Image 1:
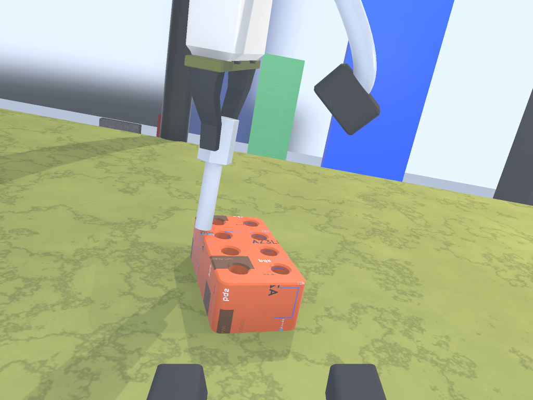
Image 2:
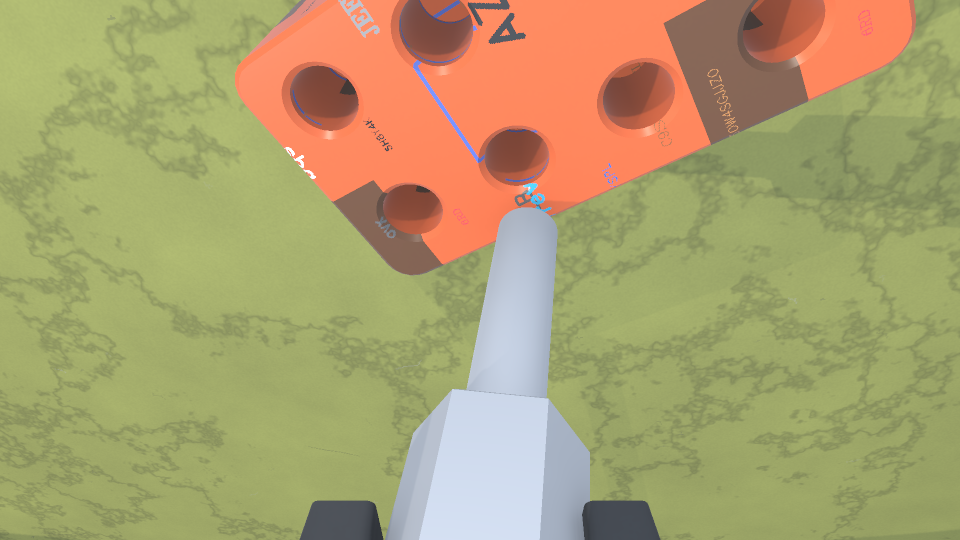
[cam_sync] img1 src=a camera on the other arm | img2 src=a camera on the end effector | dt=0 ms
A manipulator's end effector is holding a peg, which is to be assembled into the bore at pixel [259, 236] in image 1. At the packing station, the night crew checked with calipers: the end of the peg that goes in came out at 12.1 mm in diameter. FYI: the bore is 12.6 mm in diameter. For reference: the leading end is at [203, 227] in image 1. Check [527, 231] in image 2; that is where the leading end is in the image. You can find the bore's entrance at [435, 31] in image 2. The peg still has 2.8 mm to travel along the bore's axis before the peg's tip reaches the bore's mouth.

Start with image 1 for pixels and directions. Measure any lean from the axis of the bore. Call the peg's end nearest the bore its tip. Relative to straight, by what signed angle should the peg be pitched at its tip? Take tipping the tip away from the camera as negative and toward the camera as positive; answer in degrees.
-5°

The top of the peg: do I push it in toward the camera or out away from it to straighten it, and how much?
In toward the camera, 5 degrees

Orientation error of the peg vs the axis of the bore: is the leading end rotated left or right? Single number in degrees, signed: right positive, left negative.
-2

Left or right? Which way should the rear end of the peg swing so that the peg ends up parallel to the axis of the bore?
left

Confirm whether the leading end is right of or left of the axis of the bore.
left

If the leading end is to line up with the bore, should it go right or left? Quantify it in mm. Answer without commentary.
right, 42.0 mm

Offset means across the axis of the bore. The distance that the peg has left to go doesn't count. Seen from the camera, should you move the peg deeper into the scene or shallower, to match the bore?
Deeper

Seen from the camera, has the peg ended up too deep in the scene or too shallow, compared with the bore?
Too shallow
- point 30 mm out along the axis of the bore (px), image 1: [265, 198]
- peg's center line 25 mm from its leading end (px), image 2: [516, 316]
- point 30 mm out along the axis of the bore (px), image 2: [410, 110]
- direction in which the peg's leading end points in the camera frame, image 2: [0.14, -0.64, 0.76]
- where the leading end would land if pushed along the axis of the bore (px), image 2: [527, 224]
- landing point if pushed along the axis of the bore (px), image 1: [202, 231]

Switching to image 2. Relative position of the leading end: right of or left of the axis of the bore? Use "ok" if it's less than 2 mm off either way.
right
